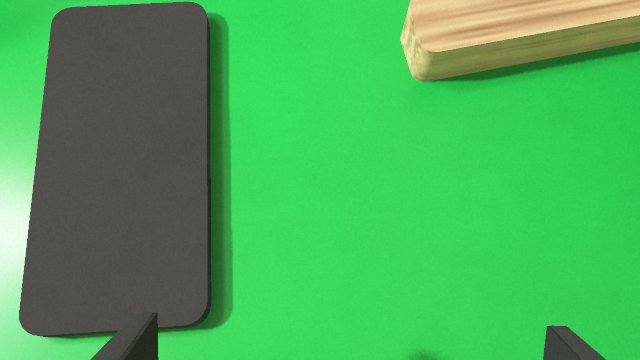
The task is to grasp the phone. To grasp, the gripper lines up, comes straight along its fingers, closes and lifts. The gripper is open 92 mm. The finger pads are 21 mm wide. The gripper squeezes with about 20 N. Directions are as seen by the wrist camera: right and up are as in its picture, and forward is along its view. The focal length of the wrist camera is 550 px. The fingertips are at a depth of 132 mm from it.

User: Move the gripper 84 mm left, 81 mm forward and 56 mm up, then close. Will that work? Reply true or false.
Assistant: true

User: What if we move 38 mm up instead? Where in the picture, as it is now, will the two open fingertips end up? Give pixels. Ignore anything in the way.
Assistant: [158, 193] and [541, 206]
